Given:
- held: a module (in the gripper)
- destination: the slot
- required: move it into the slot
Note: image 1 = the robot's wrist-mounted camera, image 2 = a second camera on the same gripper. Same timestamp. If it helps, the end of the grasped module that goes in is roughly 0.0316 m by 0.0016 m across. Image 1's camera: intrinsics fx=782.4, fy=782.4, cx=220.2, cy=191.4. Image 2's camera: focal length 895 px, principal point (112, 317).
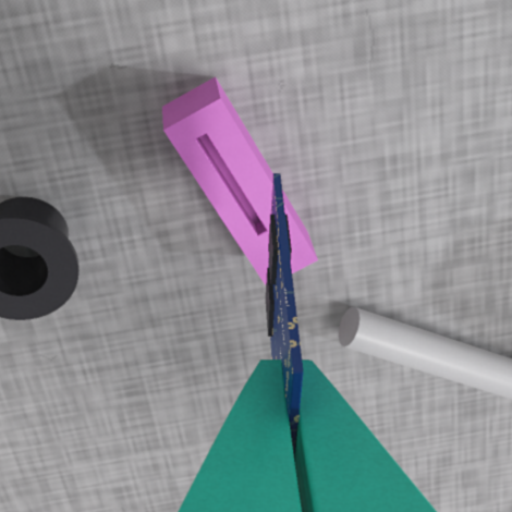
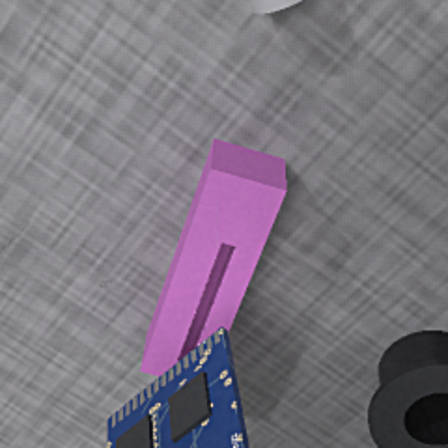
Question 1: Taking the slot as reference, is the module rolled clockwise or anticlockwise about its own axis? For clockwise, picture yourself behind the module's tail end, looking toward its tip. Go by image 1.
clockwise
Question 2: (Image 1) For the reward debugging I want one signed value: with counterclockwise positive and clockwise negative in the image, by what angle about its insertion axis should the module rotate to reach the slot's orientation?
29°
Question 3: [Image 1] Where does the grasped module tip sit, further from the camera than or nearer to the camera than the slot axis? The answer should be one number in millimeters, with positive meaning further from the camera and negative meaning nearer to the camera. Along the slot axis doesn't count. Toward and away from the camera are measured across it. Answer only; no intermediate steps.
-1.6
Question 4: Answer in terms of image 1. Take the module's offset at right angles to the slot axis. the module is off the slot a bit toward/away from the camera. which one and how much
toward, 1.6 mm
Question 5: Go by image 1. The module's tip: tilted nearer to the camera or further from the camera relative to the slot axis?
nearer
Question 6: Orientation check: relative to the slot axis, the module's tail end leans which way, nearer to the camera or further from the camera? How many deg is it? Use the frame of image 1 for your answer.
further, 4°
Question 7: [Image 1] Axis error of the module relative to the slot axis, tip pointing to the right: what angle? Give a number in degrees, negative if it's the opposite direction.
6
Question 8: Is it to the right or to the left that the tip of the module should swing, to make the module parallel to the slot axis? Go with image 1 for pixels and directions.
left
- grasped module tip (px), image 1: (273, 232)
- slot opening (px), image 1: (232, 186)
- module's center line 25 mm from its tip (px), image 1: (280, 309)
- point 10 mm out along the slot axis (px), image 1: (237, 205)
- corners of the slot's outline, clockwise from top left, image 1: (195, 139), (206, 133), (267, 230), (257, 236)
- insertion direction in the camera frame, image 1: [-0.09, -0.47, 0.88]
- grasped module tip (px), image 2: (165, 375)
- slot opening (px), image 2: (205, 306)
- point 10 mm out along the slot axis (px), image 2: (203, 332)
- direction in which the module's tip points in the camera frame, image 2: [0.00, -0.56, 0.83]
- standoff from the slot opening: 28.4 mm
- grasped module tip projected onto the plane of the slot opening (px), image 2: (176, 297)
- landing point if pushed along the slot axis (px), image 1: (256, 175)
